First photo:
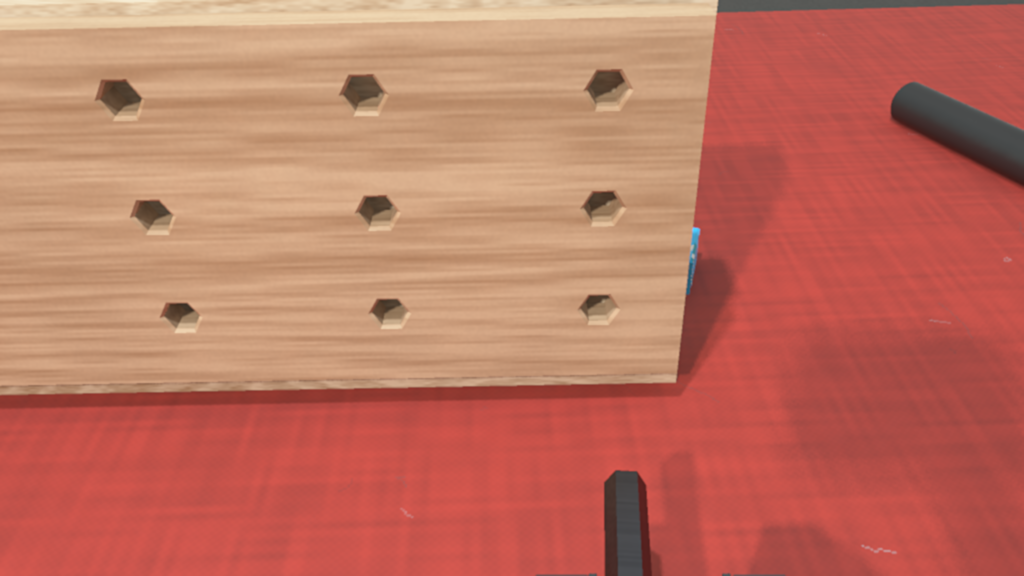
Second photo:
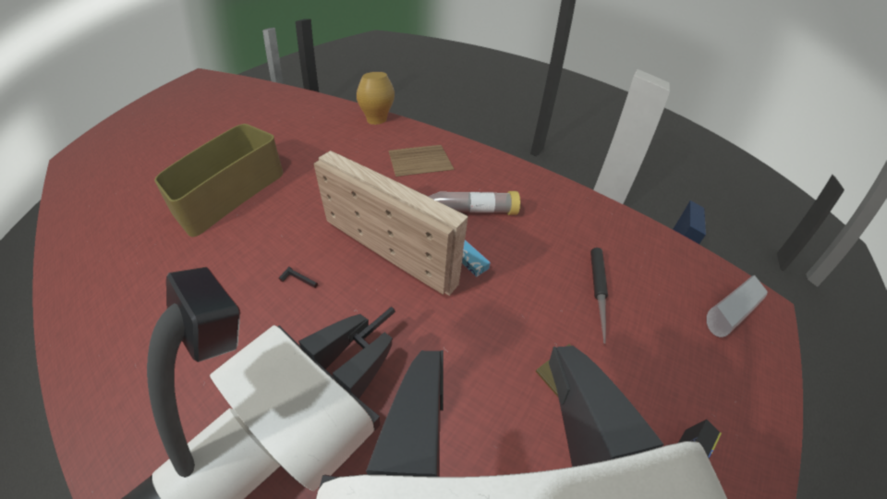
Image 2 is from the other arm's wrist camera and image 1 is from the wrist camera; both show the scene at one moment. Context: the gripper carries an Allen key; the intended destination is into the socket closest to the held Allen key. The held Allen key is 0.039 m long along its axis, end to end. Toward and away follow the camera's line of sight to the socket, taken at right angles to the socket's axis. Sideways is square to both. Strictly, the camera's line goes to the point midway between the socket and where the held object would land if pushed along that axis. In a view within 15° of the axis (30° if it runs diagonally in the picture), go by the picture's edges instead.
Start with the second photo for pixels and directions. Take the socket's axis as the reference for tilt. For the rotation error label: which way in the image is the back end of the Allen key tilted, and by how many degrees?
Left, 5°

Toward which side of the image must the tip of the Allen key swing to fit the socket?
Left
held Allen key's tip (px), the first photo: (624, 481)
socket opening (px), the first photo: (598, 309)
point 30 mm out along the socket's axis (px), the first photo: (614, 416)
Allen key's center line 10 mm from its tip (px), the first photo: (626, 534)
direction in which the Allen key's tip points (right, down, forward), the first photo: [0.08, -0.55, 0.83]
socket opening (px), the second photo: (428, 273)
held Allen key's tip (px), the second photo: (393, 309)
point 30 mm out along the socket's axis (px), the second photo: (405, 297)
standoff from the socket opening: 44.8 mm
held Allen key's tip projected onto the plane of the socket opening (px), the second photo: (428, 273)
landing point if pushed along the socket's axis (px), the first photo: (599, 308)

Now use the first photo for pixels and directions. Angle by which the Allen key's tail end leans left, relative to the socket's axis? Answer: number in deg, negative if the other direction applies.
5

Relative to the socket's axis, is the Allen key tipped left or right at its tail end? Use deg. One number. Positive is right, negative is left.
-5
